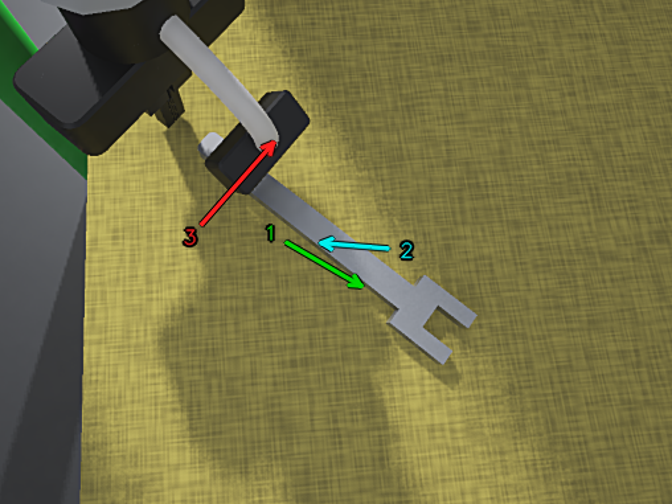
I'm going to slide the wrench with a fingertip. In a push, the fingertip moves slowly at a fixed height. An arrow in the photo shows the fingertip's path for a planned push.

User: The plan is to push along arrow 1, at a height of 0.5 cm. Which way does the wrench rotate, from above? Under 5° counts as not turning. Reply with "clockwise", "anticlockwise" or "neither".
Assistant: neither
